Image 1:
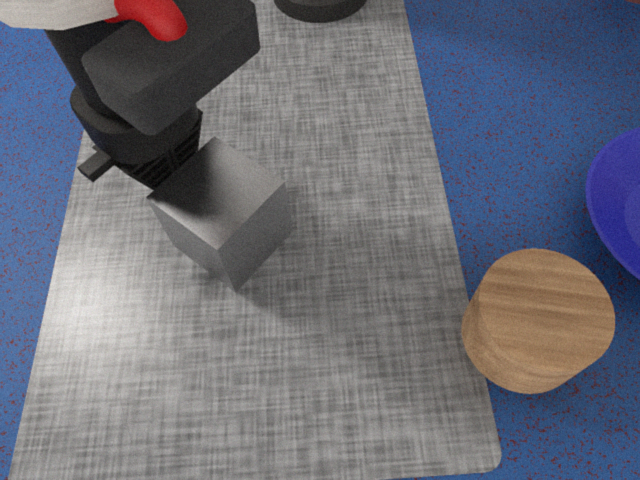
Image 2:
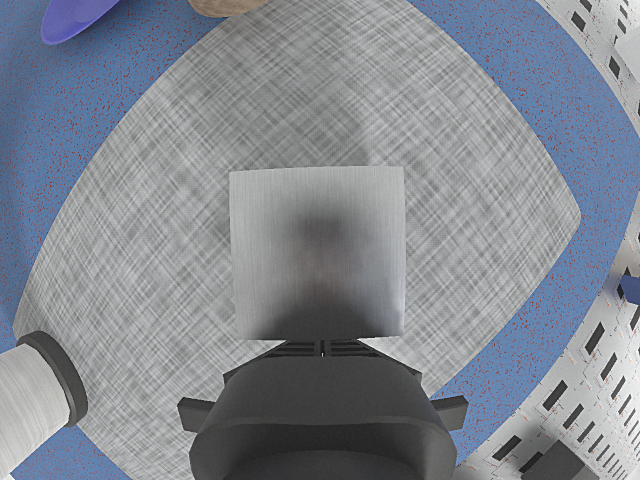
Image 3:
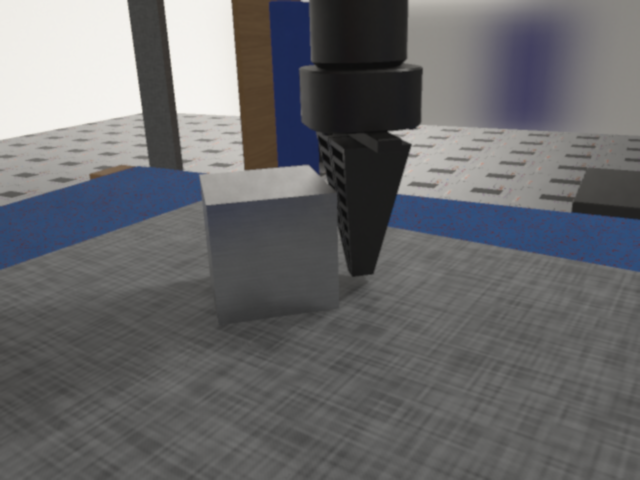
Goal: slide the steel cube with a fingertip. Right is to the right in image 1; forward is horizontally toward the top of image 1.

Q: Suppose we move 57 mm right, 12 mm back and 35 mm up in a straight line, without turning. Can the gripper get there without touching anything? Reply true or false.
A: false
